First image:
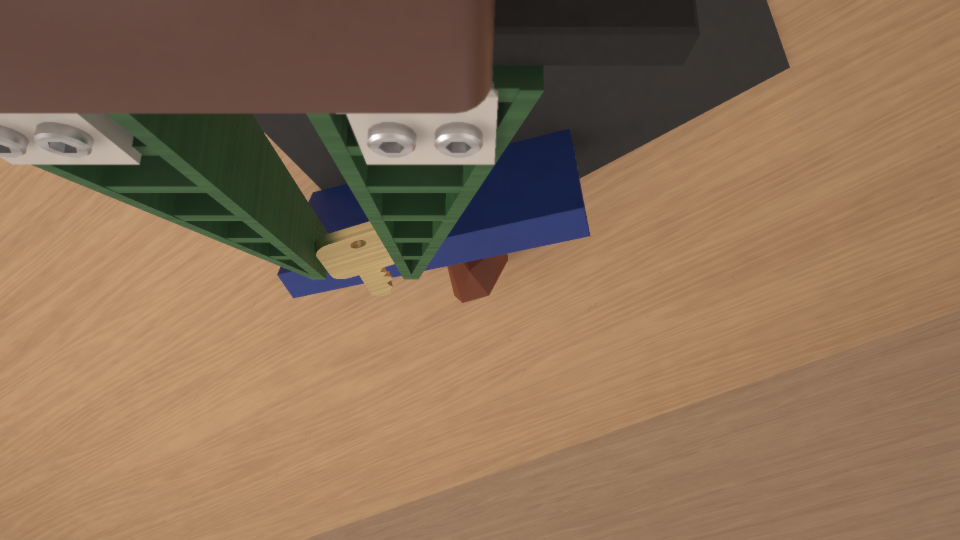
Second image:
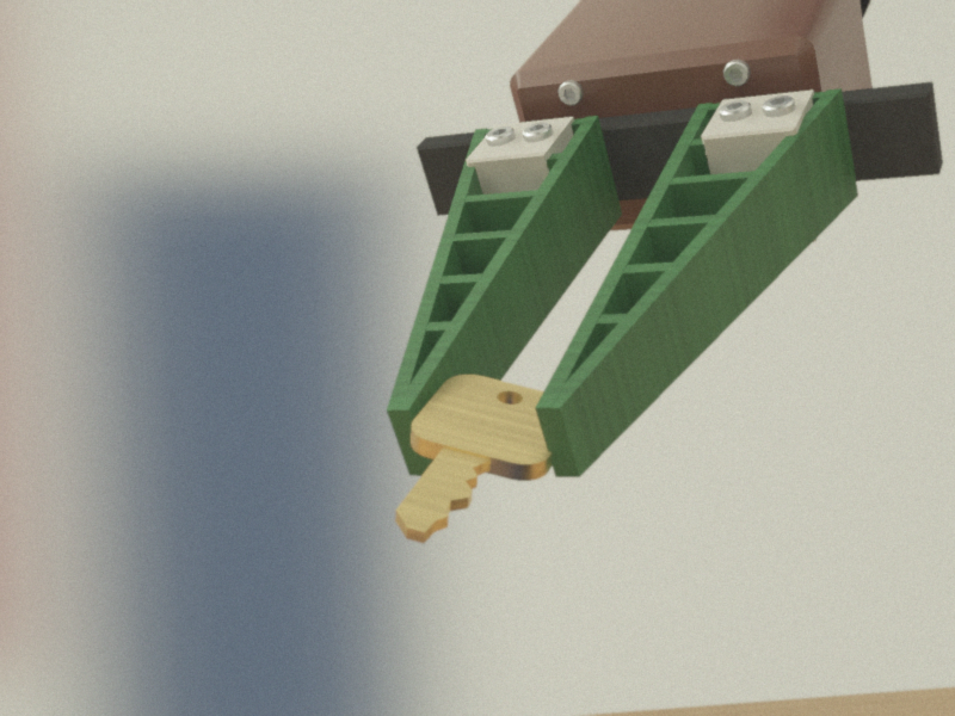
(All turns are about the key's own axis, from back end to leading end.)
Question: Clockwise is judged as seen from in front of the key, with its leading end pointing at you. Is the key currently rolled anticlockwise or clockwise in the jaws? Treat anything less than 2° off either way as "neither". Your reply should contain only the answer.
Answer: clockwise
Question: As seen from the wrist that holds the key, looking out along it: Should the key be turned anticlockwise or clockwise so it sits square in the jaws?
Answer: clockwise
